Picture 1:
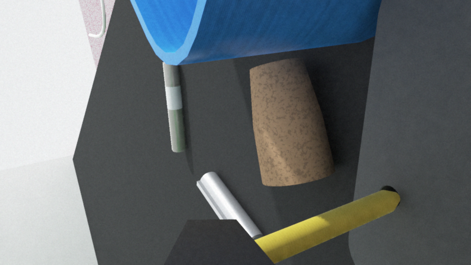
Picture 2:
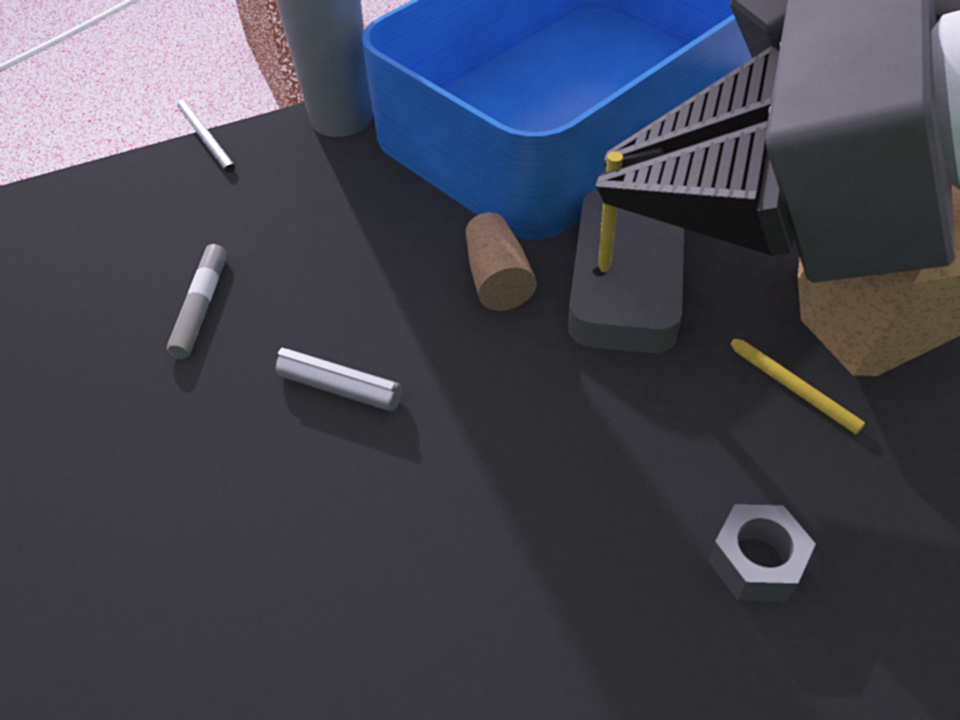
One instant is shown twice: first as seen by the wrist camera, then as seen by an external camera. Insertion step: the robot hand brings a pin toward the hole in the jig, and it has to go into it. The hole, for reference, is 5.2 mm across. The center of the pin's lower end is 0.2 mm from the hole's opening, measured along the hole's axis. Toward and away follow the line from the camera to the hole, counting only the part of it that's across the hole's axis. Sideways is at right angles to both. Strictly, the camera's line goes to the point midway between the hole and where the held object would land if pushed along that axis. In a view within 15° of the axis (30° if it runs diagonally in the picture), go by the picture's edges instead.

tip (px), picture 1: [395, 197]
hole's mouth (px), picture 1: [389, 197]
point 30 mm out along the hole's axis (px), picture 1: [282, 241]
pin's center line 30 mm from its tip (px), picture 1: [287, 242]
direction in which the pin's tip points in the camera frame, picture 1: [0.86, -0.20, 0.46]
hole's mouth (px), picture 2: [599, 271]
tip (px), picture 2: [604, 269]
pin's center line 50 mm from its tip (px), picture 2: [614, 166]
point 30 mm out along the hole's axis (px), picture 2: [605, 212]
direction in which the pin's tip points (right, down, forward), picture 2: [0.04, 0.63, 0.78]
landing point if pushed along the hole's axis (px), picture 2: [604, 270]
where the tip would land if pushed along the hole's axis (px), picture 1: [395, 197]
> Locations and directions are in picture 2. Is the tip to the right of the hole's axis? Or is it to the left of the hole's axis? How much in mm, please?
right, 1.6 mm
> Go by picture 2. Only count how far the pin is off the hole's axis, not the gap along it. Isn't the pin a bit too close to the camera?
No
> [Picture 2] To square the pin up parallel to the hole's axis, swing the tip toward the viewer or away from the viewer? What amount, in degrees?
0.0°
